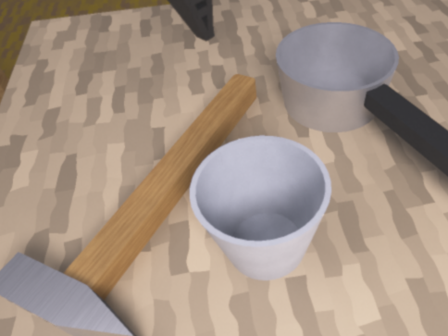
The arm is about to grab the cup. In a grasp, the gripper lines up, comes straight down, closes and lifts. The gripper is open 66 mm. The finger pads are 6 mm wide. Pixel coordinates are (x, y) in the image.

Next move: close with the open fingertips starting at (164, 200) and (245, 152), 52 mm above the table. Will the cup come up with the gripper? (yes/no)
no
